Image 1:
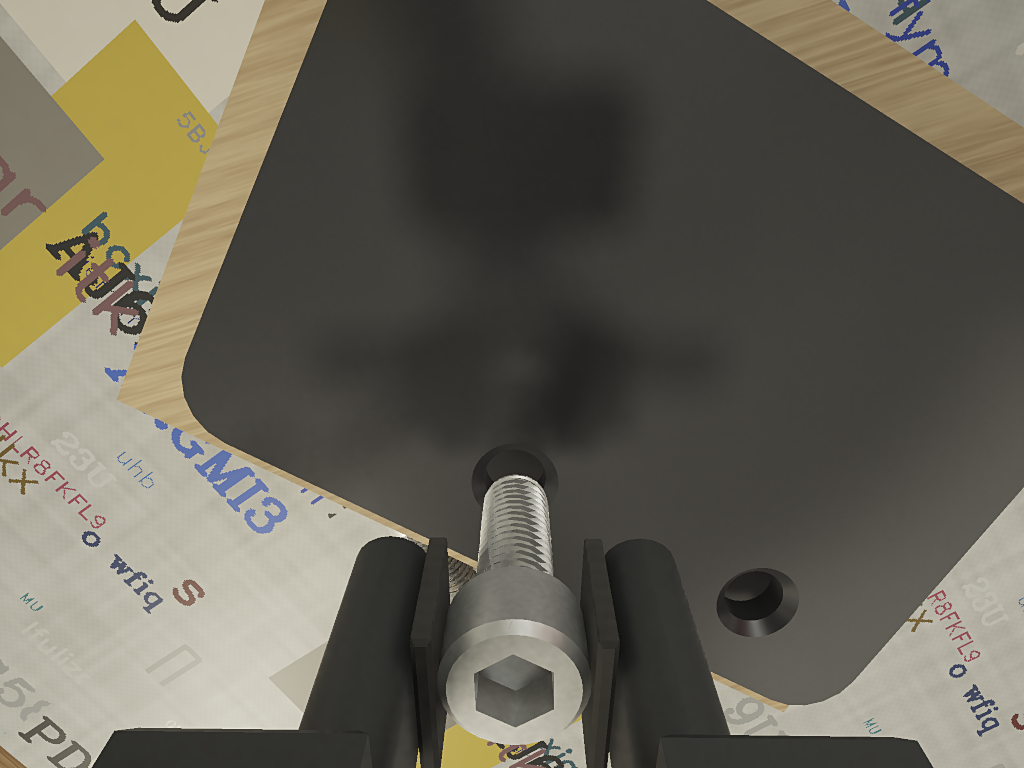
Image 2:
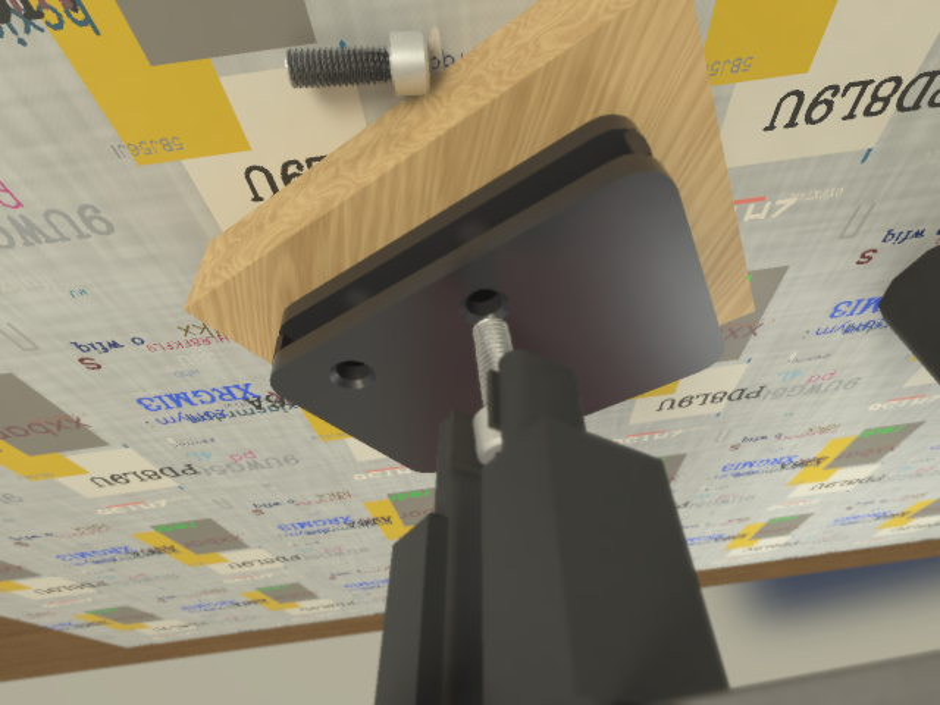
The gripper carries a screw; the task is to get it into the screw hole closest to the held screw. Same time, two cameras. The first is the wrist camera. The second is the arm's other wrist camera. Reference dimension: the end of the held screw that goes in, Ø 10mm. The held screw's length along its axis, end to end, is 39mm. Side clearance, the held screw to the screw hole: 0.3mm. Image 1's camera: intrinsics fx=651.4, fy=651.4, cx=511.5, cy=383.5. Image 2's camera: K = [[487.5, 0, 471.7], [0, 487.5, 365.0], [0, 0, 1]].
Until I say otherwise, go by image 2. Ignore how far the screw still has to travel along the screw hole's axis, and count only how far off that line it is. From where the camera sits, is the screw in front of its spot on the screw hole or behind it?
behind
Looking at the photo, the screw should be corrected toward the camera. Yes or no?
Yes
